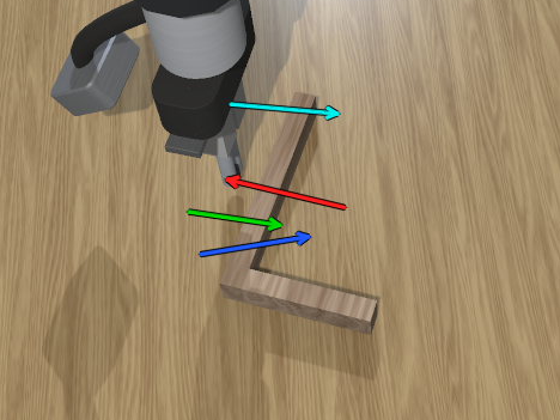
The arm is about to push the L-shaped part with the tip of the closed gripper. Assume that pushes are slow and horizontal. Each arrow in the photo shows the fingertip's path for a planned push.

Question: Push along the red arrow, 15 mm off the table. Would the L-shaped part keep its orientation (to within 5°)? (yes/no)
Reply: no
